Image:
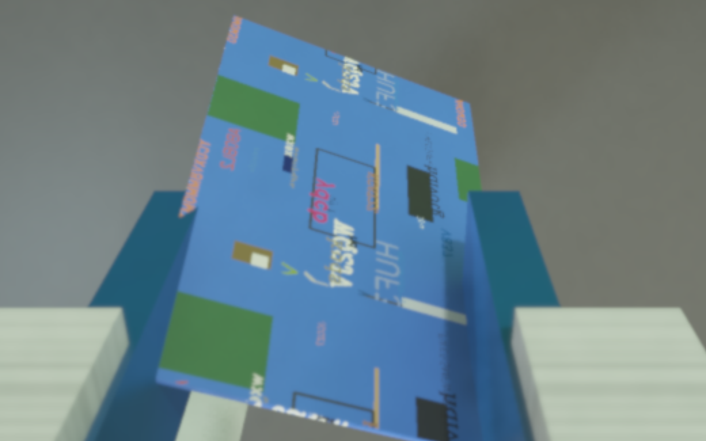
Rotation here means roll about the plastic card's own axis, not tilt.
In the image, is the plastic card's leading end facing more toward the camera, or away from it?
away
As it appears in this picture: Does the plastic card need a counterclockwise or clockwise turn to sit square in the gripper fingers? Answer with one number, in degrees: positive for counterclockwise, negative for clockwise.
24
